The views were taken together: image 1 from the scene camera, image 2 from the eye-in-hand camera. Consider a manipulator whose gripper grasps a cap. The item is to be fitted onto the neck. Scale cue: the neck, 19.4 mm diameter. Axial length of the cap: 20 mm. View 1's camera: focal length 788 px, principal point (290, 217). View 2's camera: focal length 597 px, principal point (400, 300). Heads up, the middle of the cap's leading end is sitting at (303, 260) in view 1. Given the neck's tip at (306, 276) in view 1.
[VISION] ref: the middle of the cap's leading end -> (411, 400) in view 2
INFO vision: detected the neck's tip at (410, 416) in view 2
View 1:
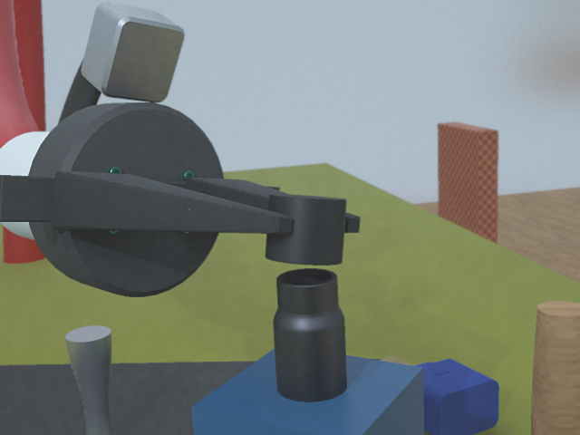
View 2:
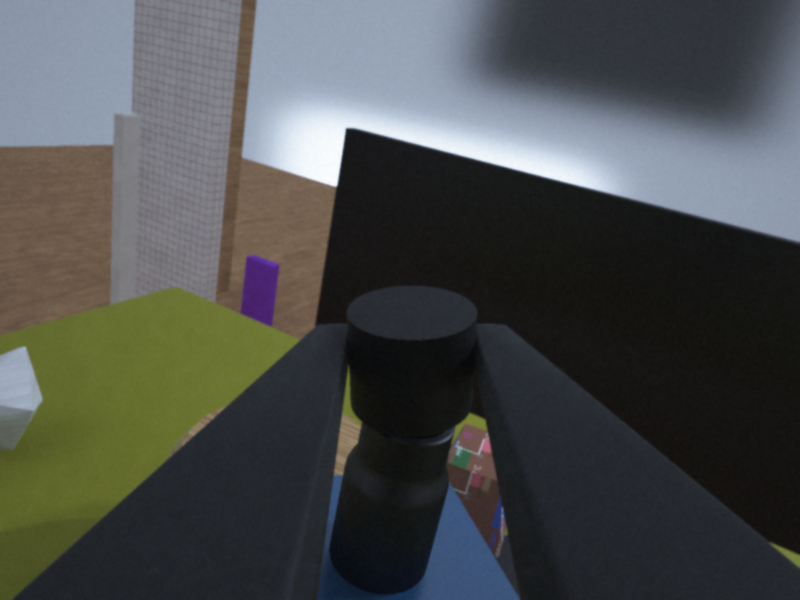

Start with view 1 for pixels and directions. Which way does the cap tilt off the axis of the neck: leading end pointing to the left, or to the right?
left

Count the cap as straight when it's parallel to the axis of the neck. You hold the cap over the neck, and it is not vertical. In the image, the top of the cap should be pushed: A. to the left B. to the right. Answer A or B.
A

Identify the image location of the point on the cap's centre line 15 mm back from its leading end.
(306, 212)

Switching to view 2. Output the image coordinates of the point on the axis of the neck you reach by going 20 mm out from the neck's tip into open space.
(430, 329)

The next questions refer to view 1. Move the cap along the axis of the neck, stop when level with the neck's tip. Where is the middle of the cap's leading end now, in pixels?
(304, 274)

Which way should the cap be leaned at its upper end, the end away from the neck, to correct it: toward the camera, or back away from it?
Toward the camera

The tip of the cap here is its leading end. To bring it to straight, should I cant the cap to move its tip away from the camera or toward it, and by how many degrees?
Tip away from the camera, 9°

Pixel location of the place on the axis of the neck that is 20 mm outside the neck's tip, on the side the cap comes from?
(303, 214)

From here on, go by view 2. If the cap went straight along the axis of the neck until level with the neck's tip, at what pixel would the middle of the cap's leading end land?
(406, 420)

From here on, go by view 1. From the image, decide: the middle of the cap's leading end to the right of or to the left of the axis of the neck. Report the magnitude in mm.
0.7 mm left

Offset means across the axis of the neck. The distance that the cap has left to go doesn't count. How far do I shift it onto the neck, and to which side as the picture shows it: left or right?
0.7 mm to the right

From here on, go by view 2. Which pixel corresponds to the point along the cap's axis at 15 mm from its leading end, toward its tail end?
(411, 334)

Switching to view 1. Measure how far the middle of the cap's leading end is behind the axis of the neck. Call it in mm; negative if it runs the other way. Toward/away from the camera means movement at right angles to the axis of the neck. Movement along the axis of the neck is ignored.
2.1

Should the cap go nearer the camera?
Yes

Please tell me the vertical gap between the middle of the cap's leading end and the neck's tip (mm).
4.8

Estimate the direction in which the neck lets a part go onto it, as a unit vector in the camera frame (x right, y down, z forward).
[0.05, 0.97, 0.22]
